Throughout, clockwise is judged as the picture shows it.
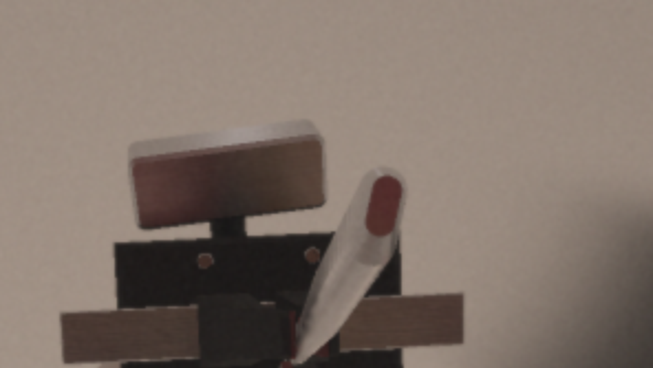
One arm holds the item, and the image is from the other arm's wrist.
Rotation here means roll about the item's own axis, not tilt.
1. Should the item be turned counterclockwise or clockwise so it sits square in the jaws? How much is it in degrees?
16 degrees counterclockwise
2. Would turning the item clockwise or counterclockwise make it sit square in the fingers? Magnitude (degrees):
16 degrees counterclockwise
